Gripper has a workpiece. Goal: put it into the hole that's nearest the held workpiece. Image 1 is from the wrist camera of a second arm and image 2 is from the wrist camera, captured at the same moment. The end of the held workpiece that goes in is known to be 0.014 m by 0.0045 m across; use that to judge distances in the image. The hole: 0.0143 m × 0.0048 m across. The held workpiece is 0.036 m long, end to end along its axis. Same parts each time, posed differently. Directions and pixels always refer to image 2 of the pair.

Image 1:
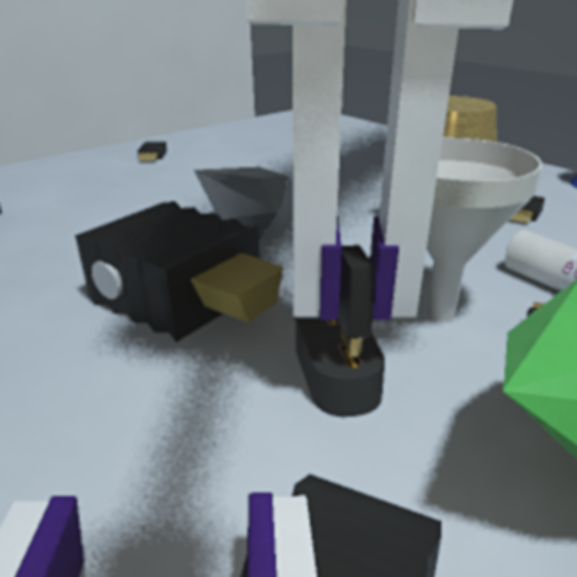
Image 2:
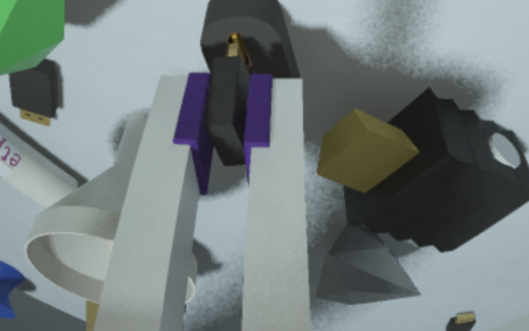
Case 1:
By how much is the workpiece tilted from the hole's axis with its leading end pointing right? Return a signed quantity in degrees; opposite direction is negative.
1
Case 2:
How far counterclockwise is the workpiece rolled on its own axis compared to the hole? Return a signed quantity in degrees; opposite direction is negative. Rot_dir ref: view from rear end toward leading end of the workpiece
0
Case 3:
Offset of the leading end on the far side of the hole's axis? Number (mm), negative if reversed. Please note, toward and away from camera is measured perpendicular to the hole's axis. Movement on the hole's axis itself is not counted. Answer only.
-0.1

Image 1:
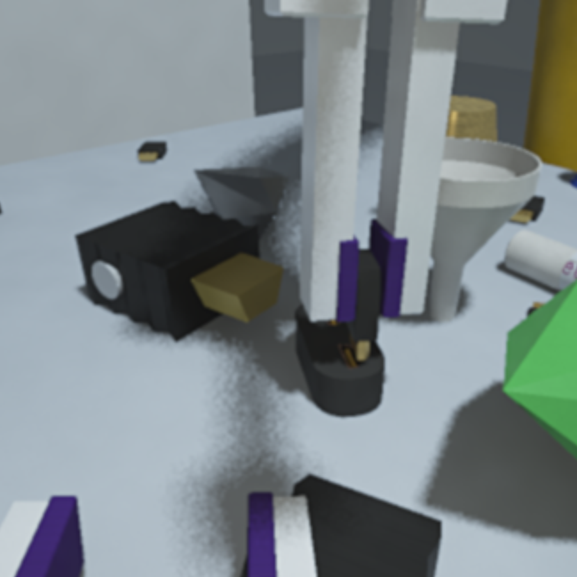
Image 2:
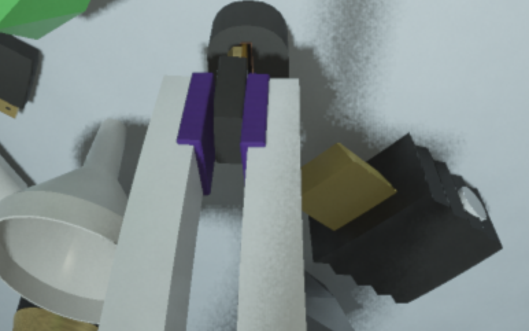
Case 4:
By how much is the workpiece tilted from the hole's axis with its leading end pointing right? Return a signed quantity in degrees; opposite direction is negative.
0
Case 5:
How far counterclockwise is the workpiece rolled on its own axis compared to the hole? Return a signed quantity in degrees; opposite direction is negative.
-4
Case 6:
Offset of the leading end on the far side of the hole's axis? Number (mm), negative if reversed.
-0.8
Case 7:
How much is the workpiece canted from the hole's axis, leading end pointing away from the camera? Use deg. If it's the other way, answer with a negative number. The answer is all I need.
-2

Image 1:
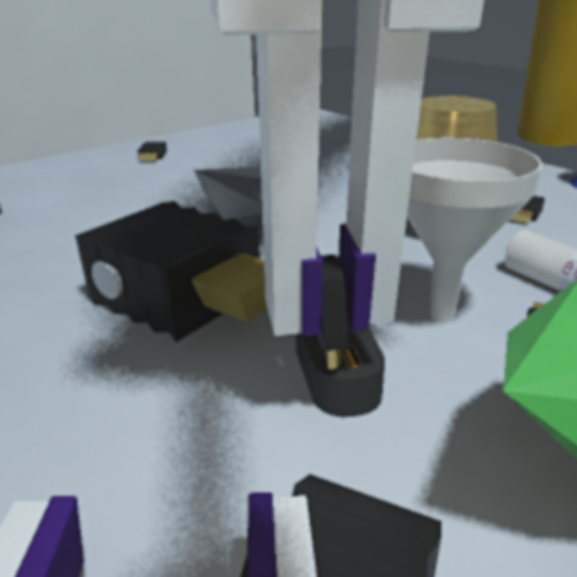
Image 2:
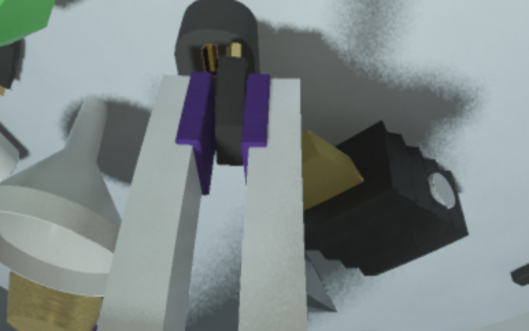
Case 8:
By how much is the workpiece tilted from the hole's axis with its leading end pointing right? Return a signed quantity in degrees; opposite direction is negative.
-3
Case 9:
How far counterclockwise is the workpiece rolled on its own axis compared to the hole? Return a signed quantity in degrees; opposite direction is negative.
-6
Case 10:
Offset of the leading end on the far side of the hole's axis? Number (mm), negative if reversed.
-6.4

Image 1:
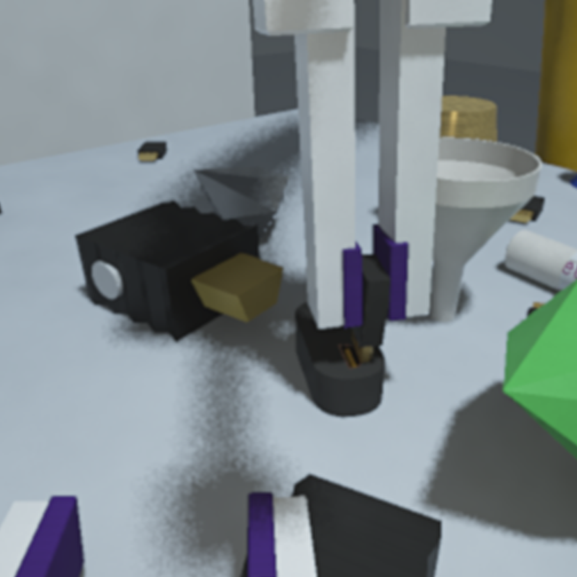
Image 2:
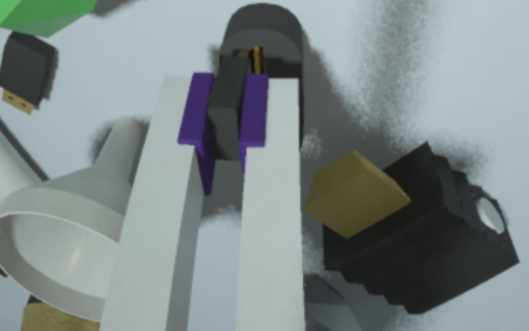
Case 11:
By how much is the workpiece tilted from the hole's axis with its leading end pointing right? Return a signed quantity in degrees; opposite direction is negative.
2
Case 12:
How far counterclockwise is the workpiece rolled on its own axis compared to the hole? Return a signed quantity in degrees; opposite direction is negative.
0
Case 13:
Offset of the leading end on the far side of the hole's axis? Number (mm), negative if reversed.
2.3
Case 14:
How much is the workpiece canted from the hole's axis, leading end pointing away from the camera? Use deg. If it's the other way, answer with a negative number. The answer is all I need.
4

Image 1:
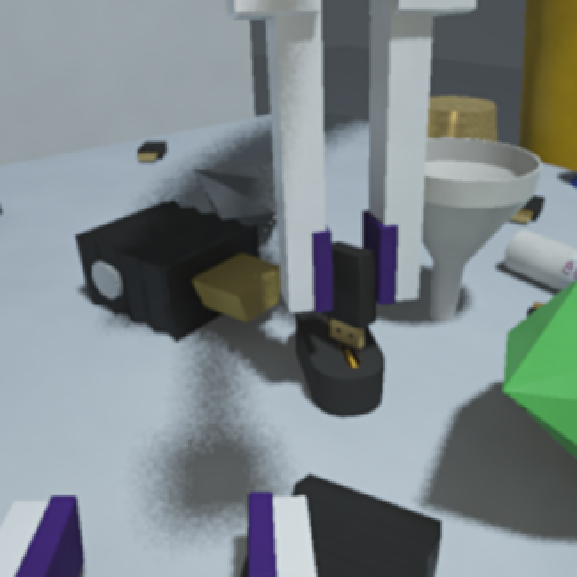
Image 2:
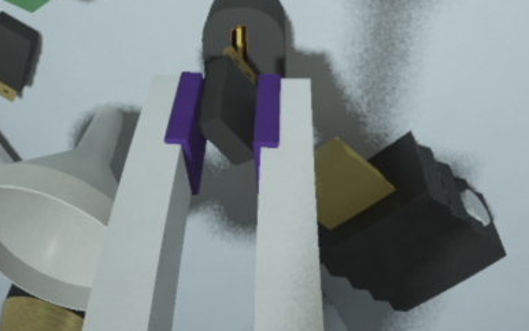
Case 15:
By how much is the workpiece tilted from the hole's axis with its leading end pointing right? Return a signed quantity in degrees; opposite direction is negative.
-2
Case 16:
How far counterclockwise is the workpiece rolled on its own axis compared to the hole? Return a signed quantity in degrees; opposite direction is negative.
32
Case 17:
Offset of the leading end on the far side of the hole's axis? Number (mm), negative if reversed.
4.3
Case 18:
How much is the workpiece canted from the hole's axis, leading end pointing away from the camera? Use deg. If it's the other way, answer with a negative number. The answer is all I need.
-6

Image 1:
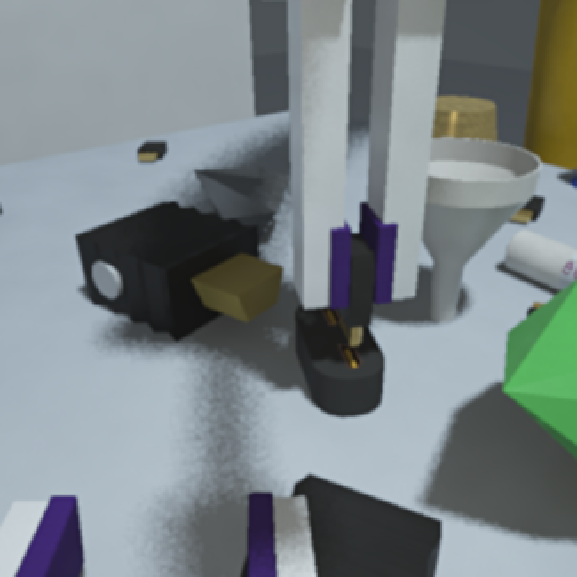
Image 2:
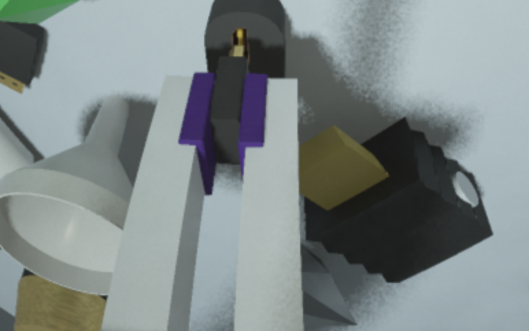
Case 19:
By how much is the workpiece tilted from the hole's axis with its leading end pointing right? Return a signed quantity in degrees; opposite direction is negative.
0
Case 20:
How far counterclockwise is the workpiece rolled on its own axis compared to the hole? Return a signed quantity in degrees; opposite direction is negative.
0
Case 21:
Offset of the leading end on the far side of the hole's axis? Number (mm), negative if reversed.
0.0
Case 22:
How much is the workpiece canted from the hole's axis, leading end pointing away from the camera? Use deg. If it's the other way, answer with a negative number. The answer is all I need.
0
